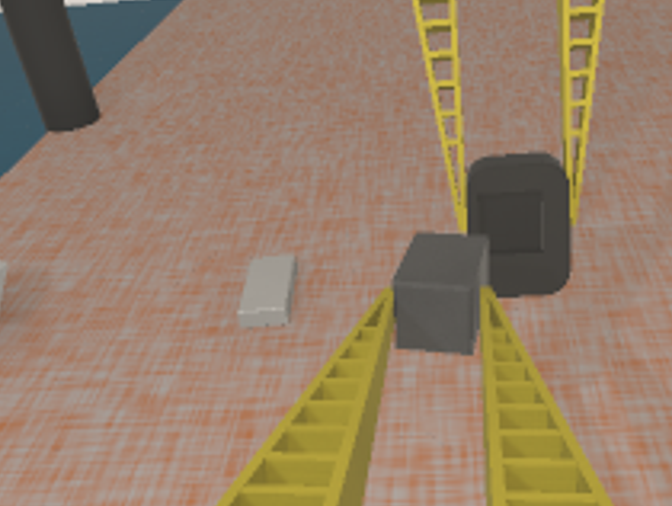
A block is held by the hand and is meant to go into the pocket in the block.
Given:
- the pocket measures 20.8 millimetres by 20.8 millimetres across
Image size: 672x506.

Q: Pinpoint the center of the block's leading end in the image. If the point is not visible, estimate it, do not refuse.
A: (452, 264)

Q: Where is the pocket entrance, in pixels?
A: (511, 223)

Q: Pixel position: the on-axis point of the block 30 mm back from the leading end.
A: (432, 319)

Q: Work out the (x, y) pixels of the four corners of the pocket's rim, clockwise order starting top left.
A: (477, 194), (542, 190), (544, 252), (480, 255)

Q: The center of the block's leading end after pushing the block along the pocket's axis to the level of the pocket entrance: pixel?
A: (454, 226)

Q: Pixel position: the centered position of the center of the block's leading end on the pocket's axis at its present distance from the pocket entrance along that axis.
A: (518, 262)

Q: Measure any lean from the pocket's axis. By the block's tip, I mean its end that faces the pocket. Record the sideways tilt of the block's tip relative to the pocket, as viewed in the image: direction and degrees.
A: Right, 9.2°

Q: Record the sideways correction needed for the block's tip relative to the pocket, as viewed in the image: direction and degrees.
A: Left, 9.2°

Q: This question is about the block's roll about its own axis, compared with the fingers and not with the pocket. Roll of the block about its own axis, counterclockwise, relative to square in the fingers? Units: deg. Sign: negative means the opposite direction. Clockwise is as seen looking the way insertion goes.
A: 0.5

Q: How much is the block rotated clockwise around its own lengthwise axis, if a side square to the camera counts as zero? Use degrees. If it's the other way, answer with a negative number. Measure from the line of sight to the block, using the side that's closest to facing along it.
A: -18.1
